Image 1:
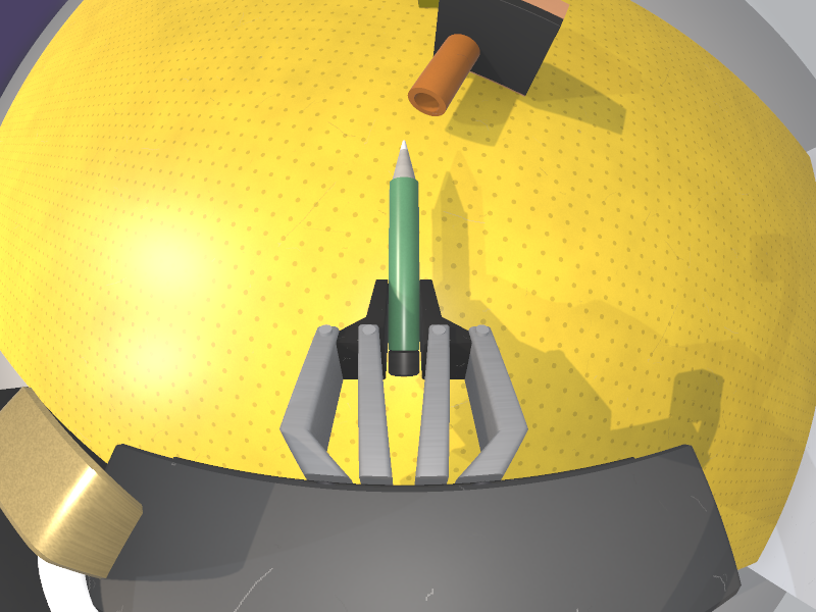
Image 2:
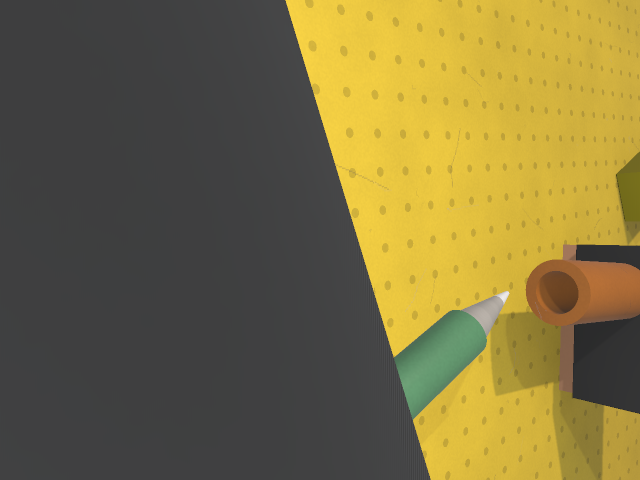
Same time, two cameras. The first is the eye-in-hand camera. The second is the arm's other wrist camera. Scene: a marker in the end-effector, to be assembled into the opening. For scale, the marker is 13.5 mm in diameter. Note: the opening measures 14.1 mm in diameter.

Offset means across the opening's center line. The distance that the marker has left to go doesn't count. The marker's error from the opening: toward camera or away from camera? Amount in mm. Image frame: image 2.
Away from camera, 2 mm.
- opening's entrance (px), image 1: (426, 102)
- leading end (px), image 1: (404, 141)
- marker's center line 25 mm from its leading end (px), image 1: (404, 186)
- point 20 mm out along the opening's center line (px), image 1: (409, 129)
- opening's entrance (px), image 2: (556, 292)
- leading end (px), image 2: (507, 293)
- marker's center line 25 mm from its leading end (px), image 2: (460, 335)
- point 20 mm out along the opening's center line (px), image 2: (524, 293)
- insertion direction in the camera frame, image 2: [0.77, 0.07, 0.64]
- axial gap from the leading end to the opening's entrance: 26 mm
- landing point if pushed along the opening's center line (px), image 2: (550, 292)
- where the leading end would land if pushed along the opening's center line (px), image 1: (426, 104)
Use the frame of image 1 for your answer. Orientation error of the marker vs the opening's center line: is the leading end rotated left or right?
left
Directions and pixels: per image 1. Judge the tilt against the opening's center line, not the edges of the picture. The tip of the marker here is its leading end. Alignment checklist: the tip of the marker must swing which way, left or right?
right
